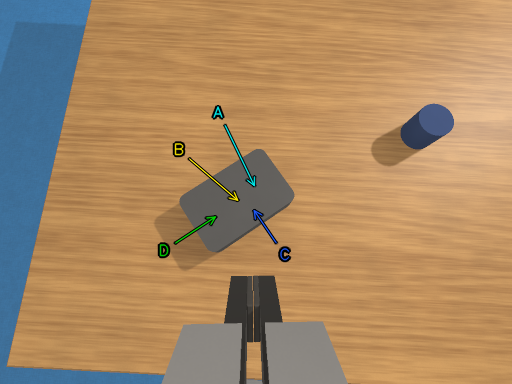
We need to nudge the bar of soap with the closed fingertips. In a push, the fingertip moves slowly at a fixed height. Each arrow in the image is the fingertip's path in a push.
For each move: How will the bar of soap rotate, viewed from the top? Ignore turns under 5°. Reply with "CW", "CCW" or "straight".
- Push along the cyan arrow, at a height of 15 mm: CW
